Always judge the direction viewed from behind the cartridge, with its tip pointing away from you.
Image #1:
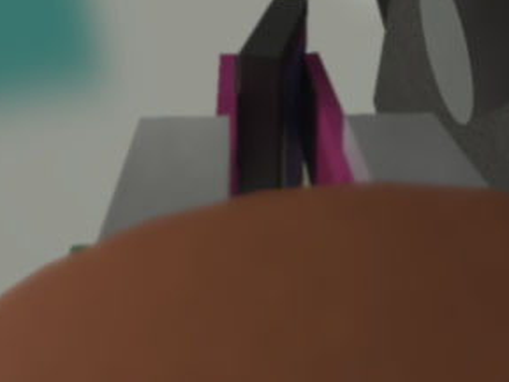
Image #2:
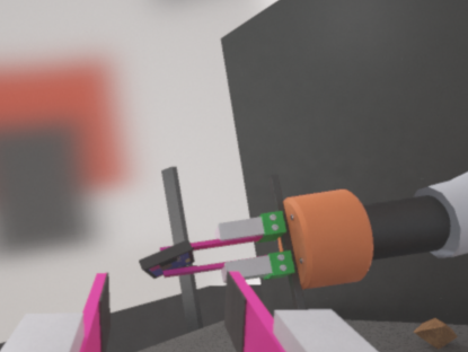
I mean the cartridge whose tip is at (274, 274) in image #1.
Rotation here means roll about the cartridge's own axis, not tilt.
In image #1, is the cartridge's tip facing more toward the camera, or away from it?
away
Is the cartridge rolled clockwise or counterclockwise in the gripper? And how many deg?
clockwise, 14°
